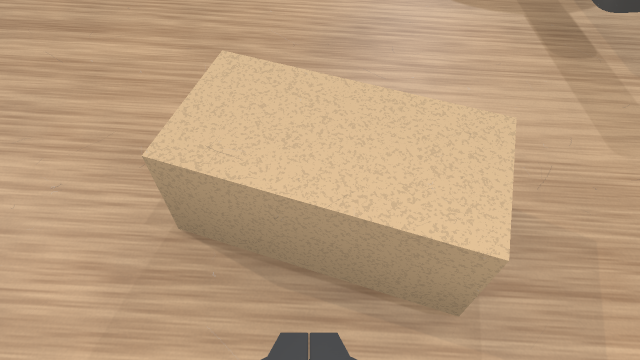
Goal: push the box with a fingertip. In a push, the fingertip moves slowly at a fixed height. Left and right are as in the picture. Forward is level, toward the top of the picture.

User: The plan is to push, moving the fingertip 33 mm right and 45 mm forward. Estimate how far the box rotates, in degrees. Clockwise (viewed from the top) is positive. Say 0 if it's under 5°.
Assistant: -24

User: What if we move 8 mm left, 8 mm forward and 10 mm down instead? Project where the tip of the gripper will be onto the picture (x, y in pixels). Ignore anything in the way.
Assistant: [278, 337]

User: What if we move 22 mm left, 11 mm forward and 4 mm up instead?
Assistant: [215, 306]

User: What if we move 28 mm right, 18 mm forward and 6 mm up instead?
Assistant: [426, 273]

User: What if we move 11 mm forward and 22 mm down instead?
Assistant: [309, 336]
